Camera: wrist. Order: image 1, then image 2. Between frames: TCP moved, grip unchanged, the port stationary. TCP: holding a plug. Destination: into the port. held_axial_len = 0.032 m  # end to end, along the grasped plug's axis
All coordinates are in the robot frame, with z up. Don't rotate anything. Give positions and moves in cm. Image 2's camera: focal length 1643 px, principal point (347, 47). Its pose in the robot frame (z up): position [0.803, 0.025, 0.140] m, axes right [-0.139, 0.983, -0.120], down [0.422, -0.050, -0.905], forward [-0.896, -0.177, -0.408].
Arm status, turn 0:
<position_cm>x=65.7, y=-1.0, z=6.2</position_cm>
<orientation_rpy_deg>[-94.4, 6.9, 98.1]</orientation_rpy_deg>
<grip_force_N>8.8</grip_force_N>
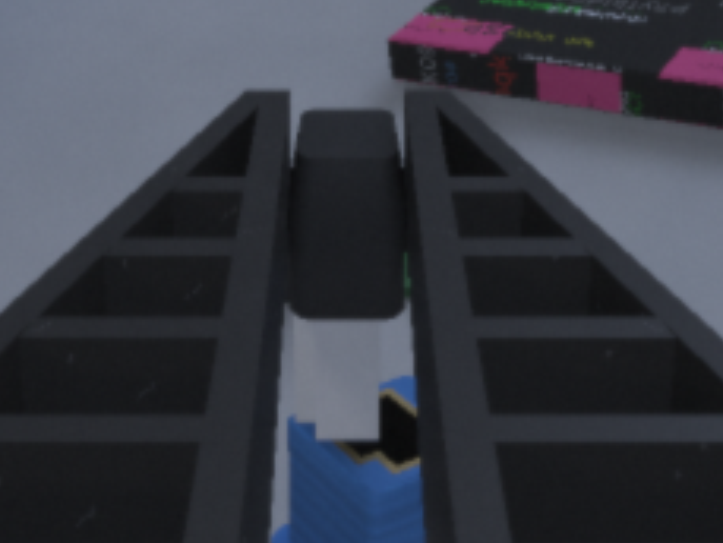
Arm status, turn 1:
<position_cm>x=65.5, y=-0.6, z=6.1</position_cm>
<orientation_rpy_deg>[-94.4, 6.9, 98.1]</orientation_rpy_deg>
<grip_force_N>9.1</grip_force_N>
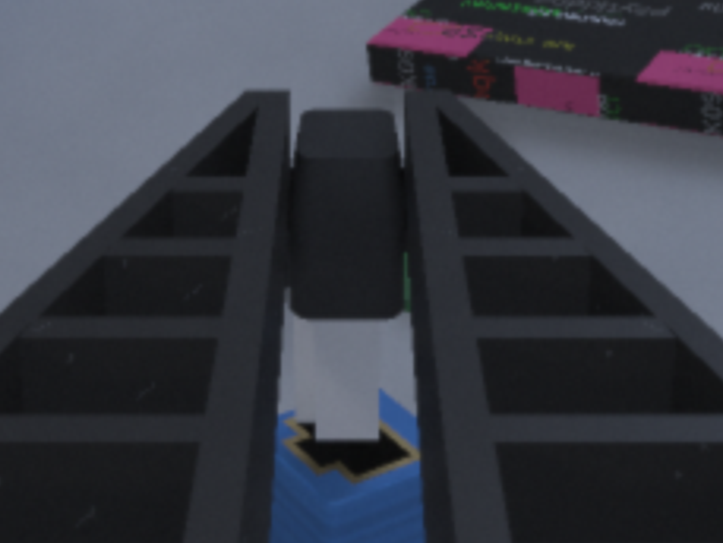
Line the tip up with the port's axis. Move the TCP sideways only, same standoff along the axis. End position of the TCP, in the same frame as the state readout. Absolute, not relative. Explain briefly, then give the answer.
Now at x=65.5, y=-0.6, z=6.1
Move by x=0.1, y=0.1, z=0.0
x: 65.5 + 0.1 = 65.6
y: -0.6 + 0.1 = -0.5
z: 6.1 + 0.0 = 6.1
Answer: x=65.6, y=-0.5, z=6.1
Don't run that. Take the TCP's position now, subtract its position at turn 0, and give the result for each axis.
x=-0.2, y=0.4, z=-0.1
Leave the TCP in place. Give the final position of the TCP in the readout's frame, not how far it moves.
x=65.5, y=-0.6, z=6.1
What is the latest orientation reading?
[-94.4, 6.9, 98.1]
